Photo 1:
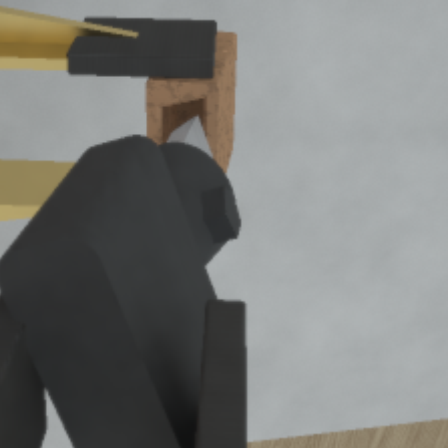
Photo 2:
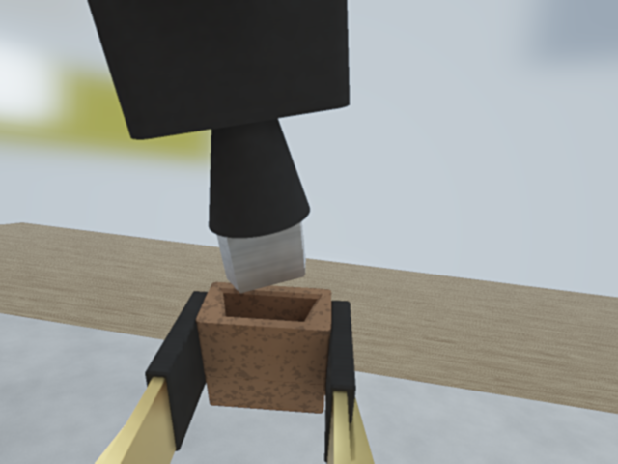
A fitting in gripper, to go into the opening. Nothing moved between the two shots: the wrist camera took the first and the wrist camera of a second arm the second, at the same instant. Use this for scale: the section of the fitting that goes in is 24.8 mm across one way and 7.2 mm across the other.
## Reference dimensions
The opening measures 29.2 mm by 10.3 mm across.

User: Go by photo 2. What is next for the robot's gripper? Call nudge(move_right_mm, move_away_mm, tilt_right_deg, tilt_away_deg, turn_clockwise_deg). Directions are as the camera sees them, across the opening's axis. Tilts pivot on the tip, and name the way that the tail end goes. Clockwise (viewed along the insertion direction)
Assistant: nudge(-1.0, -5.6, 6, -1, 21)
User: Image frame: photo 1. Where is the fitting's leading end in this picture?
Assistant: (200, 163)
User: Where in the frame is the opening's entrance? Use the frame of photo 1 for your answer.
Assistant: (181, 150)
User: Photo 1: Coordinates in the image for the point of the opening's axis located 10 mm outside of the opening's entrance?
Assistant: (174, 170)
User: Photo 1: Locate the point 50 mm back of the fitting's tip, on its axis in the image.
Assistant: (158, 265)
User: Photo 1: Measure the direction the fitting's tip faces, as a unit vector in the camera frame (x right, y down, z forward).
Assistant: [0.17, -0.36, 0.92]
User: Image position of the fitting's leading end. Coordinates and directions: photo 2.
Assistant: (270, 278)
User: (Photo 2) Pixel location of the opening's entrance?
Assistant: (267, 304)
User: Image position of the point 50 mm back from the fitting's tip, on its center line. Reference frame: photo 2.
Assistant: (242, 107)
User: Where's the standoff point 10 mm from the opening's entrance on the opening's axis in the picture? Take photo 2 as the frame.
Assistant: (266, 277)
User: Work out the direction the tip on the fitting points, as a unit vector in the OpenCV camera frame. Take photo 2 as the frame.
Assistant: [0.08, 0.86, 0.51]
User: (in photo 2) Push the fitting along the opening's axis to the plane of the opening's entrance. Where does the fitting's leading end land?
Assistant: (270, 292)
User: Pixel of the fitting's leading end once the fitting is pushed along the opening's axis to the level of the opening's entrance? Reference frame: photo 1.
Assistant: (204, 153)
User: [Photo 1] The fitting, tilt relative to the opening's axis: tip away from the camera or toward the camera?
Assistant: Away
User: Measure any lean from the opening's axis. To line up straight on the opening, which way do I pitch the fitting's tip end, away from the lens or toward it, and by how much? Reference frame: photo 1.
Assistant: Toward the lens, 6°
